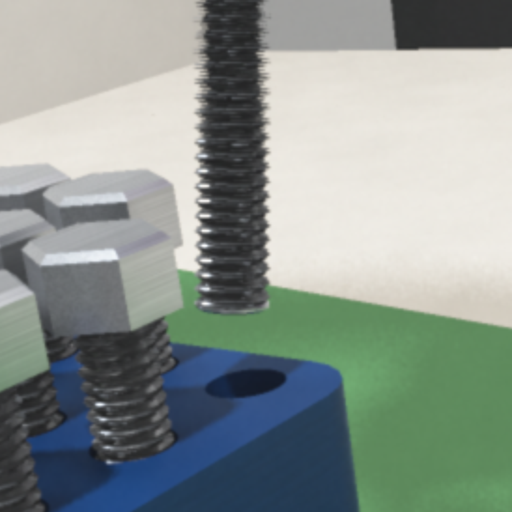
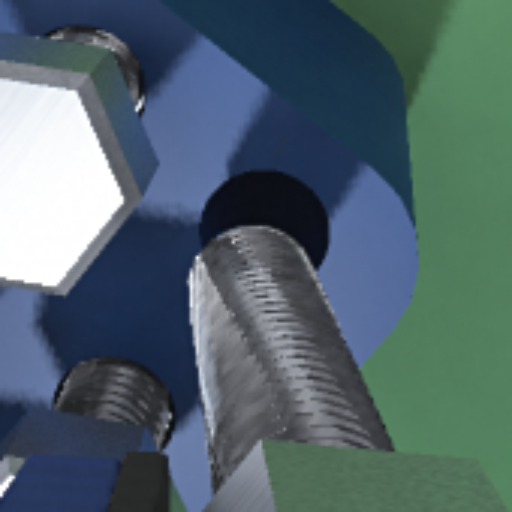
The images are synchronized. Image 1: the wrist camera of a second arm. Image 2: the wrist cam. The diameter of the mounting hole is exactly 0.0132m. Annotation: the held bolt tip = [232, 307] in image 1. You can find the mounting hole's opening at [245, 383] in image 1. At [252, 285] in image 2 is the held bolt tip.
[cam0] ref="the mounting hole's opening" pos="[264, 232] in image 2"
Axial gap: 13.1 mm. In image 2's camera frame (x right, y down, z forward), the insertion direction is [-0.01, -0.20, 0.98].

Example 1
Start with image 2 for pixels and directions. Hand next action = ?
Tilt the held bolt's rear end 7 degrees left and 7 degrees away from the camera, pivoting on its tip. Shift the held bolt 0.8 mm towards the camera. Then push it straight in.
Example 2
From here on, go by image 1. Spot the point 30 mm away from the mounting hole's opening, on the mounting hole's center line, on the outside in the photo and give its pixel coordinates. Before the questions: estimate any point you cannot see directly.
[218, 202]
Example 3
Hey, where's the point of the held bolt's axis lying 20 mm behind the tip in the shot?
[232, 181]
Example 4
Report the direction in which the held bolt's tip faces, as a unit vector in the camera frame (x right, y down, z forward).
[-0.04, 0.97, 0.25]
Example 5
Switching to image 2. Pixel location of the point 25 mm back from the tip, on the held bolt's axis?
[274, 365]
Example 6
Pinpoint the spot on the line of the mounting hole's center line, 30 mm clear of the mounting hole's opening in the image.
[239, 346]
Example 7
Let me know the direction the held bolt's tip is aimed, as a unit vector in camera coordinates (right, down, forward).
[-0.16, -0.10, 0.98]
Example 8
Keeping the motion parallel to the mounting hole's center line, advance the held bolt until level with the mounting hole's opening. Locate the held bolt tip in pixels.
[262, 240]
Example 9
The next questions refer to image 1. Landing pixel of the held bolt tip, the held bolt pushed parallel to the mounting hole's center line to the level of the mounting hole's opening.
[244, 385]
